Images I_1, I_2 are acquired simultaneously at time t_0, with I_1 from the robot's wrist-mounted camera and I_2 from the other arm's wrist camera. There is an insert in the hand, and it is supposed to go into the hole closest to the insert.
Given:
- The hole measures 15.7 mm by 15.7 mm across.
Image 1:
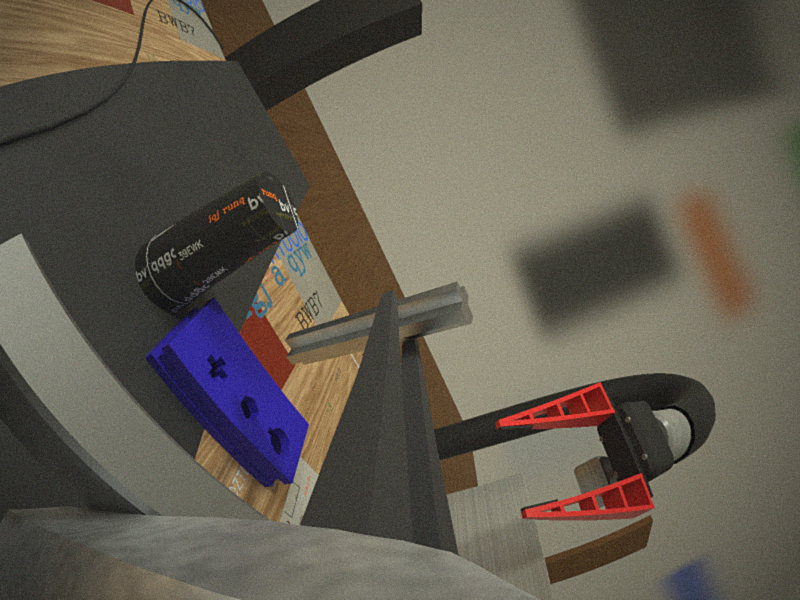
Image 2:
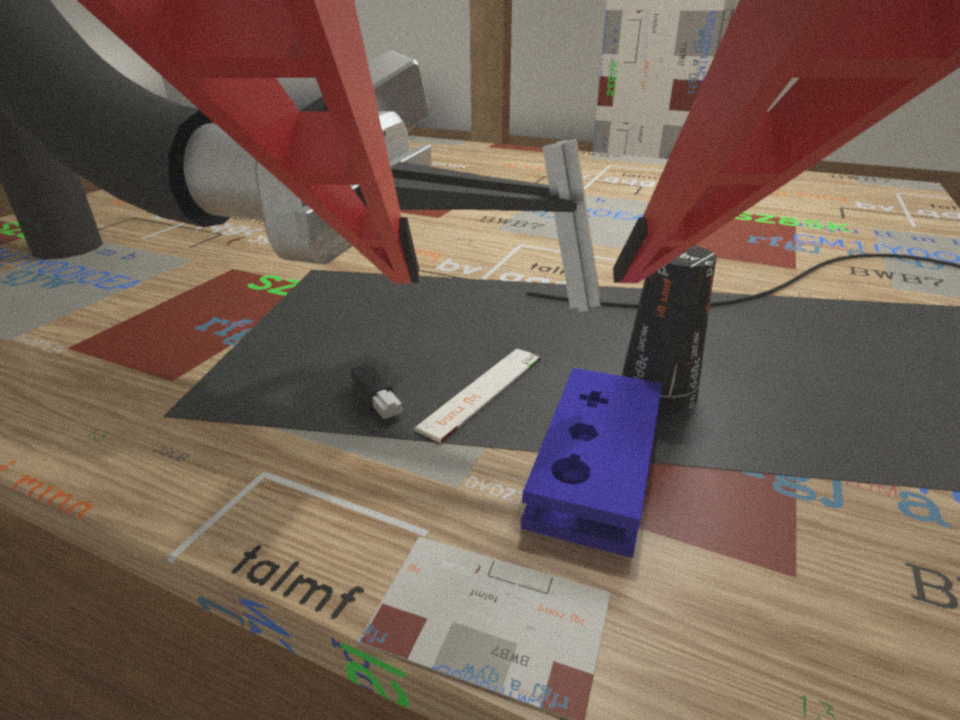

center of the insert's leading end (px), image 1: (296, 349)
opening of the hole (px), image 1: (217, 368)
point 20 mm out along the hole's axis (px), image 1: (243, 357)
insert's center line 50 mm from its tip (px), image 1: (394, 322)
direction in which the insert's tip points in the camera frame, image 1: [-0.87, 0.27, 0.42]
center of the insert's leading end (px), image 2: (585, 305)
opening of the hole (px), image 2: (593, 399)
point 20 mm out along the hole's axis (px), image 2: (597, 367)
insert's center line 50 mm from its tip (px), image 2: (569, 204)
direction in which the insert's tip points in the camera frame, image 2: [0.22, 0.88, 0.41]
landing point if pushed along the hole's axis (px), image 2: (576, 397)
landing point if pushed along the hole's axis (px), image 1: (212, 381)
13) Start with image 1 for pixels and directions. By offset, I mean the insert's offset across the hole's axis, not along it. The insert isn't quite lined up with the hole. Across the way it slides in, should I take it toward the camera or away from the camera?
away
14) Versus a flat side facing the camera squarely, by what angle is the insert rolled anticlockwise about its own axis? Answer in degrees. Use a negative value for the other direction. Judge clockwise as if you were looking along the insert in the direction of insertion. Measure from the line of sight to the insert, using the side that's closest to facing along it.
31
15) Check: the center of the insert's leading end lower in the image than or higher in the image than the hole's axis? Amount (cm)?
lower, 0.56 cm
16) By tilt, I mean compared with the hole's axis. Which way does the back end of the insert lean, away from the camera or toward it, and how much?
Toward the camera, 14 degrees.
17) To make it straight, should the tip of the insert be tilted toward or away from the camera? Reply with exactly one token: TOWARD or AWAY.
TOWARD
